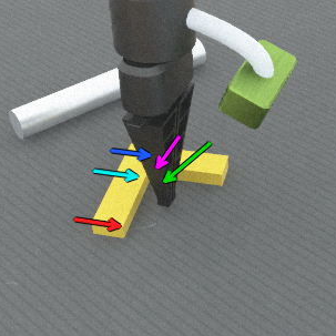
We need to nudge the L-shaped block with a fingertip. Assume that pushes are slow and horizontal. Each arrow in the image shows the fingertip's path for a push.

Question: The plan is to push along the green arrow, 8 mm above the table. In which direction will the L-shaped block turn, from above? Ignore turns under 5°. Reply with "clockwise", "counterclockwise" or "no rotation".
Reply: clockwise
